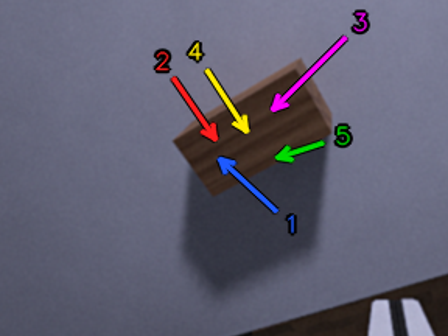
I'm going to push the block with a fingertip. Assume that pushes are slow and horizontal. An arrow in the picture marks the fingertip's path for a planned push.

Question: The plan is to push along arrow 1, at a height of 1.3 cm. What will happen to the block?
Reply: It slides, and turns clockwise by about 15° (seen from above).
